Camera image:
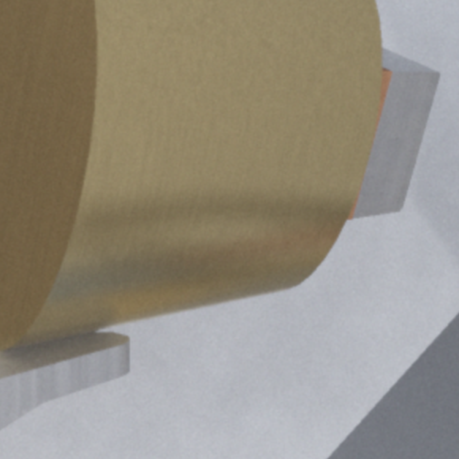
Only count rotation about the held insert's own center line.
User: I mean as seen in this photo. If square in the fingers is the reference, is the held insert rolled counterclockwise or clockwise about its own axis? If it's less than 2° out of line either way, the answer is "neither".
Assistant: clockwise
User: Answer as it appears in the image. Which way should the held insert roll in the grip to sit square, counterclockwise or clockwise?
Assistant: counterclockwise
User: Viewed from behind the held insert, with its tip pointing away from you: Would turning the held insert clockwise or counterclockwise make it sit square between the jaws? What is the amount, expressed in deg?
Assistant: counterclockwise, 19.4°
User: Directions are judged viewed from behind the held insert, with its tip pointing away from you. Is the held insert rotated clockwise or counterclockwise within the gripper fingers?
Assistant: clockwise
